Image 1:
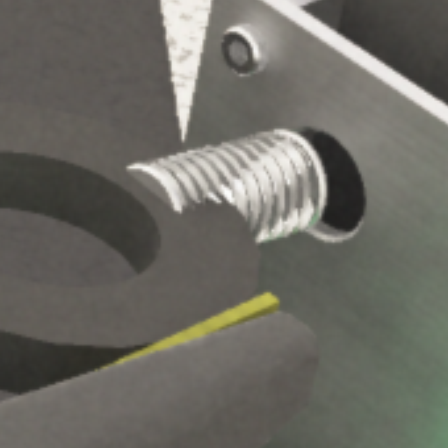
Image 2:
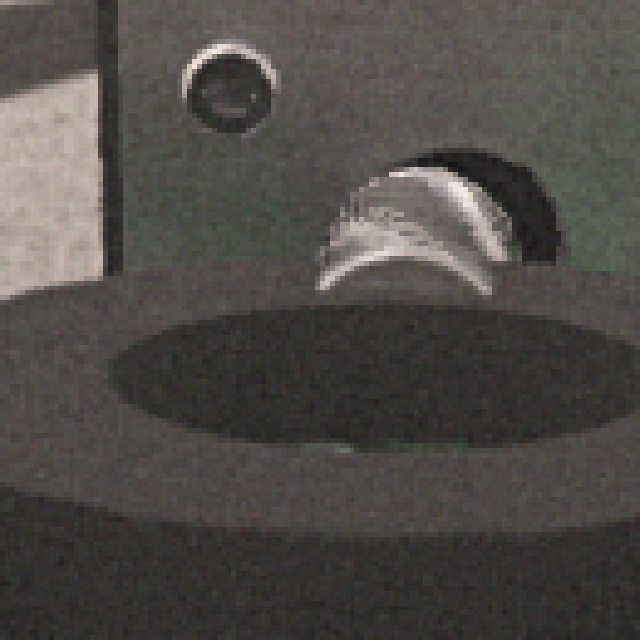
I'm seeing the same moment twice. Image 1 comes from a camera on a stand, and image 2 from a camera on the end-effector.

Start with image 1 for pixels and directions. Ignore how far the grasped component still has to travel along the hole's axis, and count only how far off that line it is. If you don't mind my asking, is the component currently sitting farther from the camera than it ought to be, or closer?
farther
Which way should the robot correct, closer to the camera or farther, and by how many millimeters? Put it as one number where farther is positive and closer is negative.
-1.1 mm
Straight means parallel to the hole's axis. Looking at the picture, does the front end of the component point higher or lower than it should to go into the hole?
lower
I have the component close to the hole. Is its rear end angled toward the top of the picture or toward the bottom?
Top
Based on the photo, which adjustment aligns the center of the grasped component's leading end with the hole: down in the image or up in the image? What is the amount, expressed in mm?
1.4 mm down
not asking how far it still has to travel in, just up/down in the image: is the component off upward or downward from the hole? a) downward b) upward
b
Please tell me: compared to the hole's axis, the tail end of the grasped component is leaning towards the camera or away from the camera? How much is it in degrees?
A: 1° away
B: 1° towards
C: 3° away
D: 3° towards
D
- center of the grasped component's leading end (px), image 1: (290, 180)
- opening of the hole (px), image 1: (320, 184)
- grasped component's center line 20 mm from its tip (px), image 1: (124, 222)
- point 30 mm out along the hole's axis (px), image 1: (74, 292)
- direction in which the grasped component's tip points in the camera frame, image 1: [0.86, -0.21, 0.47]
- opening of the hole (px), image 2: (458, 251)
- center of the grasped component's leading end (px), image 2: (422, 263)
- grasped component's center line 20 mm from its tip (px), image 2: (400, 372)
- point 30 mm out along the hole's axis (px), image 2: (477, 509)
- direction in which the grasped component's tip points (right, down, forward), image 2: [0.05, -0.12, 0.99]
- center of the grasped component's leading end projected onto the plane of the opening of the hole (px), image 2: (422, 250)
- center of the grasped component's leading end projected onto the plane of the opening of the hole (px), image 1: (306, 174)
